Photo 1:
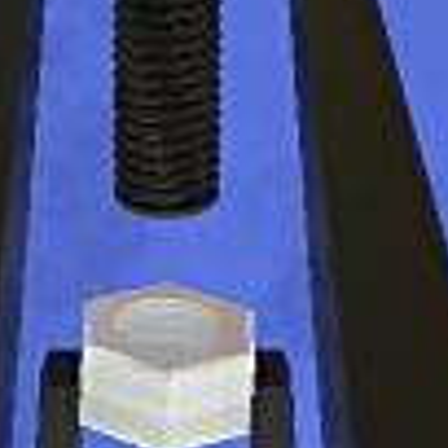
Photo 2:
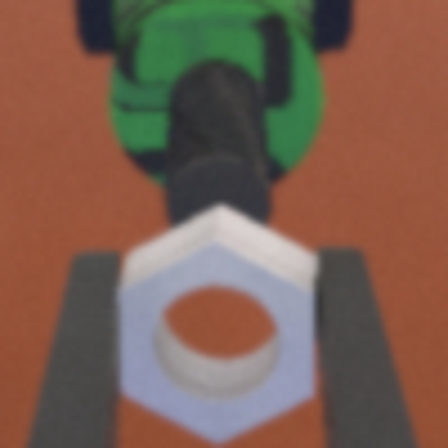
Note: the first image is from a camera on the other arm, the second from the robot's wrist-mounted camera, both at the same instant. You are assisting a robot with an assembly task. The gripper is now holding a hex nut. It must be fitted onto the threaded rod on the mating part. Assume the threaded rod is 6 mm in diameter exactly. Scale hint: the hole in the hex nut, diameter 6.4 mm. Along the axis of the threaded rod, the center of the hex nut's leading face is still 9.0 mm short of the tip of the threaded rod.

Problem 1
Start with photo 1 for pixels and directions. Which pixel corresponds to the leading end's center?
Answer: (169, 325)
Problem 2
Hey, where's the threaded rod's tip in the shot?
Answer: (166, 197)
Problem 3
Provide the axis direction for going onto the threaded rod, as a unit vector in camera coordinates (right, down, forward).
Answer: [0.00, -0.94, -0.34]
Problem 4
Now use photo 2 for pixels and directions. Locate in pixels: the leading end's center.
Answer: (222, 303)
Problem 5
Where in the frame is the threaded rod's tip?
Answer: (218, 207)
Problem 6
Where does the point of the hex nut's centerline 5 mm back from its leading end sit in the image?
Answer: (216, 343)
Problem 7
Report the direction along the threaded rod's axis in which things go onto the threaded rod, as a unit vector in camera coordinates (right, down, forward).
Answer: [-0.01, -0.41, 0.91]
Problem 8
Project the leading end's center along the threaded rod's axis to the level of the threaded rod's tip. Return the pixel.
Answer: (221, 238)
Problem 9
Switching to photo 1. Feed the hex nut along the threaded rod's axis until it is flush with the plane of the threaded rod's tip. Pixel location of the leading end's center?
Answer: (169, 182)
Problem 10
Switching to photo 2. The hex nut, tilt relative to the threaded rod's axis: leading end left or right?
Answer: right
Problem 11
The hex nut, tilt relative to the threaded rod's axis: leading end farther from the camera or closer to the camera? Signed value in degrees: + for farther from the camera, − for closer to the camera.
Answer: 0
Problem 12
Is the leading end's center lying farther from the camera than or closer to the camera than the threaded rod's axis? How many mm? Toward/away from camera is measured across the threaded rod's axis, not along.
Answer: farther, 2 mm
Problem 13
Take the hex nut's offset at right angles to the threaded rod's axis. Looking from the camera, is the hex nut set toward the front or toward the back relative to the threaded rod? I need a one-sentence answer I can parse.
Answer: It is set toward the back.
